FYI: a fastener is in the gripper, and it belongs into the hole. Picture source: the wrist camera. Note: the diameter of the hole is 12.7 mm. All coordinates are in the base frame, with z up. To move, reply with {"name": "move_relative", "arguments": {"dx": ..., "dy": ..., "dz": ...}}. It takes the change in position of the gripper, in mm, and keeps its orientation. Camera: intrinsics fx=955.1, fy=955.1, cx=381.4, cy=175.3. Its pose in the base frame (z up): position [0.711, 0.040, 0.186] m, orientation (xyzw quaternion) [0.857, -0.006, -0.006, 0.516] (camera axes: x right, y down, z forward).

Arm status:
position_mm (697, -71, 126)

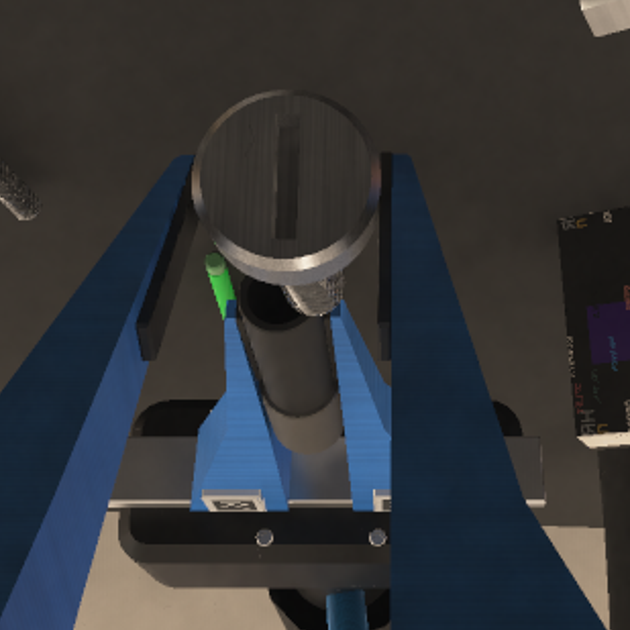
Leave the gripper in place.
{"name": "move_relative", "arguments": {"dx": 0, "dy": 0, "dz": 0}}

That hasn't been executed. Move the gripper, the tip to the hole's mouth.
{"name": "move_relative", "arguments": {"dx": -7, "dy": -3, "dz": 0}}
